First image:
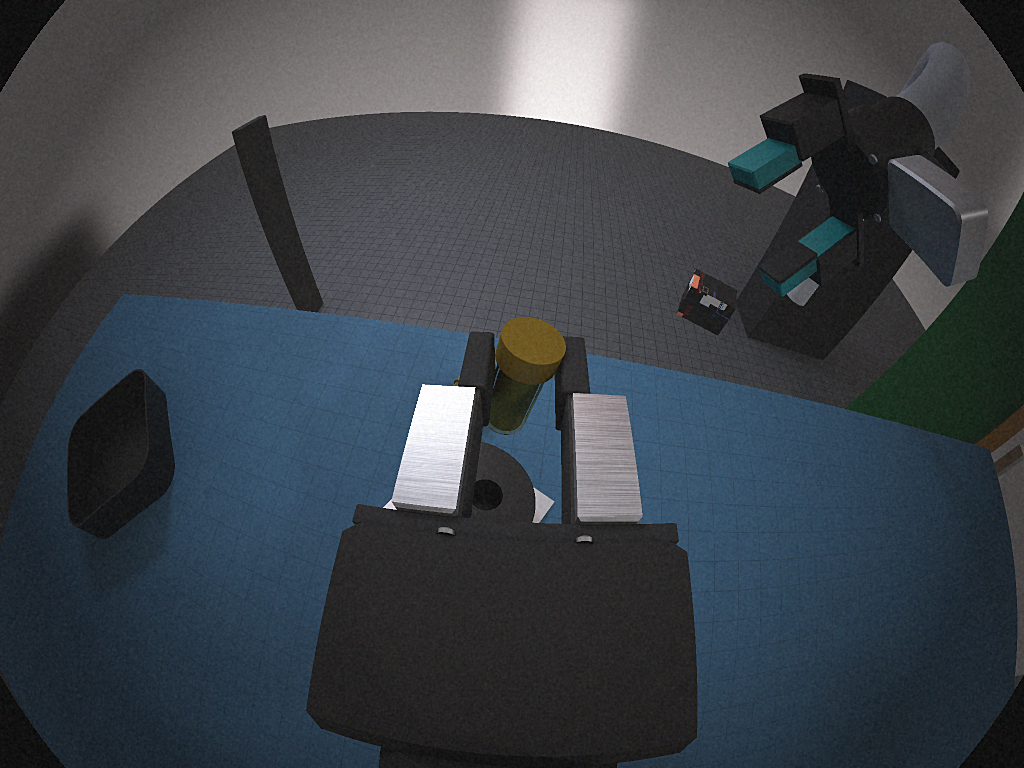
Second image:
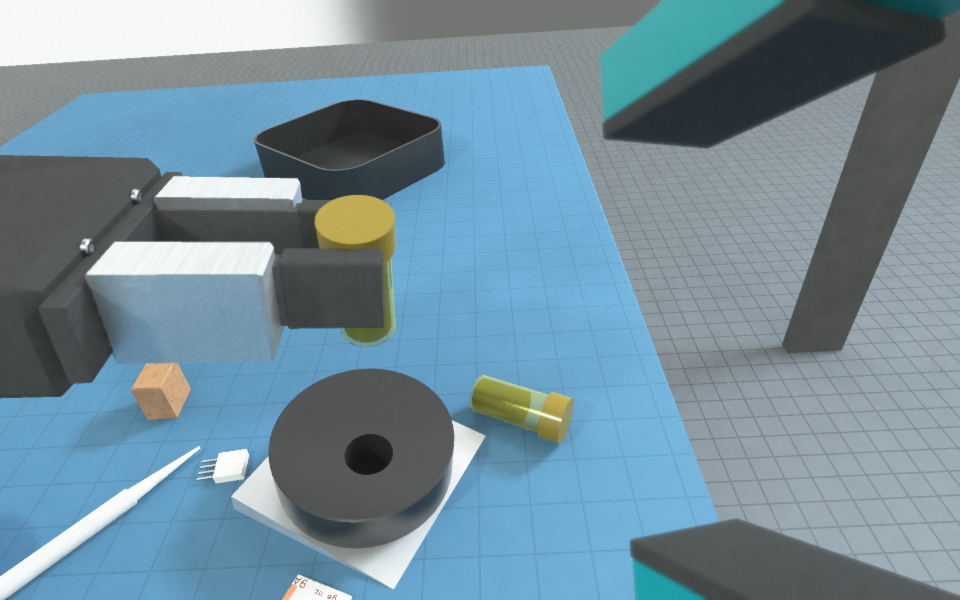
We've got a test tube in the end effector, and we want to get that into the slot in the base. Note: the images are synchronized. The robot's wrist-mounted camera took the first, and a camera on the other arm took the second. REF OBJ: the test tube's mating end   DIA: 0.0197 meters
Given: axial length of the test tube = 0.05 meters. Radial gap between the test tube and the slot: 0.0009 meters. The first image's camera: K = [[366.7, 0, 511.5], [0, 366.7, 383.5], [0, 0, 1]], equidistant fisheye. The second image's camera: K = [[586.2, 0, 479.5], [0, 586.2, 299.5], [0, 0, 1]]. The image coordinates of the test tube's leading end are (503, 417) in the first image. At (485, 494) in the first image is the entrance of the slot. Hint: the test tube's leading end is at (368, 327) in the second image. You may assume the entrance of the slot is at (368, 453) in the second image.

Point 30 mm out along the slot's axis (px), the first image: (491, 473)
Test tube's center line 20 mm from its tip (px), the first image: (514, 390)
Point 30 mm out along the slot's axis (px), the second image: (365, 412)
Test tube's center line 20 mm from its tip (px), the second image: (363, 288)
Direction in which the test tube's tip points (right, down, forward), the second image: [-0.06, 0.70, 0.72]
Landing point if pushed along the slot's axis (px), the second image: (377, 453)
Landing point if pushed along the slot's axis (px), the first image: (486, 489)
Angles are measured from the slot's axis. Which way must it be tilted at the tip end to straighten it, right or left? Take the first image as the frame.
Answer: right
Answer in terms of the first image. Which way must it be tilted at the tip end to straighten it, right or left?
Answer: right
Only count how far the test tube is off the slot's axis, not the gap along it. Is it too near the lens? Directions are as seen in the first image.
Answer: No
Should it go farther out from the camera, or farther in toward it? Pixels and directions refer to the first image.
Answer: Farther in toward the camera, 3.8 mm.
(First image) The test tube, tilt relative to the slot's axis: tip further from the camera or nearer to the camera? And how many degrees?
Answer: 0.7° further
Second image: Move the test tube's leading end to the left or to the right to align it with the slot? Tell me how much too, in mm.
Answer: 3.8 mm left
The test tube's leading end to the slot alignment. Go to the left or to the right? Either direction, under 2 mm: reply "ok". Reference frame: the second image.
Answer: Left
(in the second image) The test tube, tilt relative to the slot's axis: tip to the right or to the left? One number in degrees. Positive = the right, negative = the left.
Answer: 1.7
